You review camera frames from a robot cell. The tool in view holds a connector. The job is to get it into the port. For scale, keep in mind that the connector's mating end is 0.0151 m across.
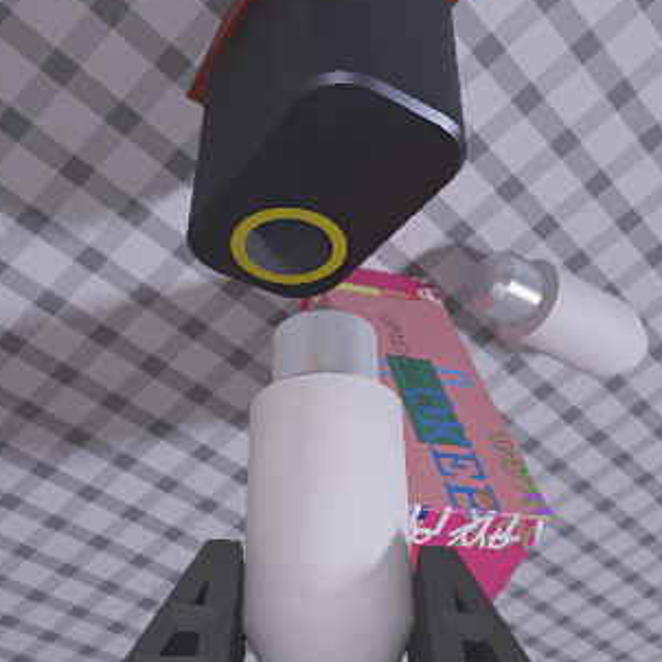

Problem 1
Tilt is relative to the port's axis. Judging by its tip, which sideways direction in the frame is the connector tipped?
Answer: Left

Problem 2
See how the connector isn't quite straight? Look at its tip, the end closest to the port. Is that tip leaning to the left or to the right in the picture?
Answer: Left

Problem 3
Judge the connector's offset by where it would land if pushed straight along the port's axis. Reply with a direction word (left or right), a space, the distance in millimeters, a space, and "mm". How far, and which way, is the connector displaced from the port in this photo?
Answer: right 6.1 mm

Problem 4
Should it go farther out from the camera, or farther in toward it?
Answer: Farther out from the camera, 9.6 mm.

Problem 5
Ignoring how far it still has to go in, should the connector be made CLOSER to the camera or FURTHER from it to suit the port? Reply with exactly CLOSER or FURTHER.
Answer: FURTHER

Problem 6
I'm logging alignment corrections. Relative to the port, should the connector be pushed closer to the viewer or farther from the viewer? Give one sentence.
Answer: It should be pushed farther from the viewer.
